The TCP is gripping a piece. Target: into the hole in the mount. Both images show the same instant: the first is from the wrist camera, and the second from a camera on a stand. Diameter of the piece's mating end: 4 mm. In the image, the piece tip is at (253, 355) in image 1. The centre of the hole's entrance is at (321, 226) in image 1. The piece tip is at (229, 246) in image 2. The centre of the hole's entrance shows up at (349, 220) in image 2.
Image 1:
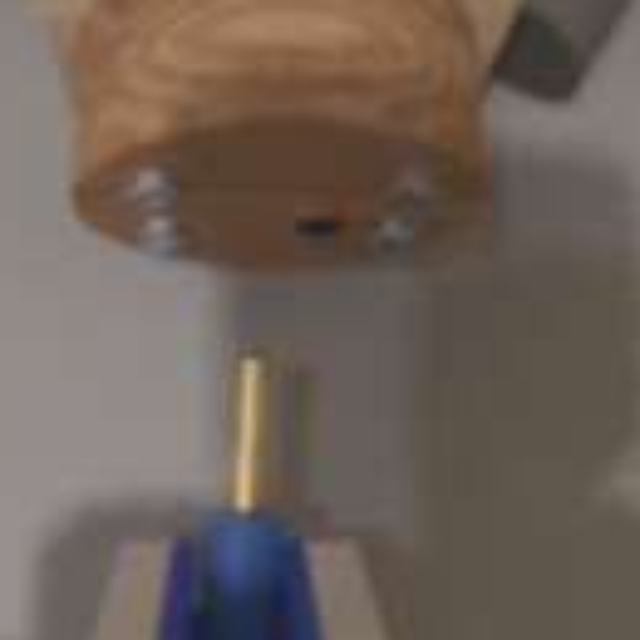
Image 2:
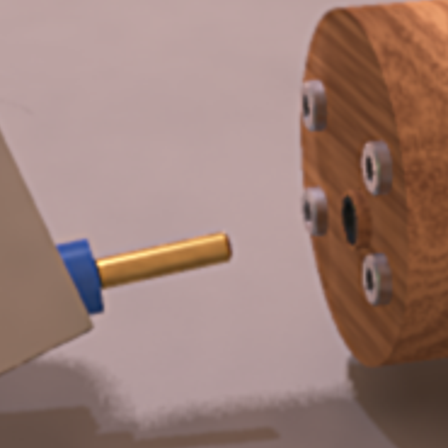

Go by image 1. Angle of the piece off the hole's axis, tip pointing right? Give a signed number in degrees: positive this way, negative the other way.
4

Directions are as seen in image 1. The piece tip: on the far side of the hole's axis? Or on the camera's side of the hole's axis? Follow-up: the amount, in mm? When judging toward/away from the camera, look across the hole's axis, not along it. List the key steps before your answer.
Image 1: tip at (253, 355), hole at (321, 226)
Image 2: tip at (229, 246), hole at (349, 220)
Let g be the gap along the axis, d the offset away from image 1's camera, and s the offset to the right in image 1
s ≈ -8.0 mm
In image 1 it looks 14.5 mm out along the axis: 0.94 g + 0.33 d + 0.01 s = 14.5
In image 2 it looks 1.6 mm across the axis (down is positive): 0.95 d + 0.3 s = 1.6
Solving: g = 14.0 mm, d = 4.2 mm
Final answer: Far side, 4.2 mm

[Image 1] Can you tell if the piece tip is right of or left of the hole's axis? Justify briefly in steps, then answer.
Tip at (253, 355), hole at (321, 226)
Gap along the axis ≈ 14.0 mm
Pushed straight in, it lands at (251, 239)
Its miss has a component of 70.2 px left
Scale that way ≈ 8.8 px/mm
Offset = 70.2 / 8.8 = 8.0 mm
Final answer: Left

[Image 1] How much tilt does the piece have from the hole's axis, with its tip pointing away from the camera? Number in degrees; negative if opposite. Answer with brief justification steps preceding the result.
If it were straight, the piece would be seen about 77° from end-on
It's seen about 85° from end-on
Its tail end leans 85 - 77 = 8° away from the camera, so its tip points towards the camera
Final answer: -8
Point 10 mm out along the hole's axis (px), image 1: (323, 311)
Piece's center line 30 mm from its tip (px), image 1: (239, 618)
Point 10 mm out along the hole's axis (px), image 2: (275, 228)
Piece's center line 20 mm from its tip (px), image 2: (79, 278)
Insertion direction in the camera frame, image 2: [0.94, -0.16, 0.29]
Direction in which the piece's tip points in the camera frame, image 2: [0.96, -0.24, 0.17]
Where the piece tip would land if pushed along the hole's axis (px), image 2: (332, 234)

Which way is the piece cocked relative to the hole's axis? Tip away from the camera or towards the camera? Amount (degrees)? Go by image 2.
Towards, 6 degrees
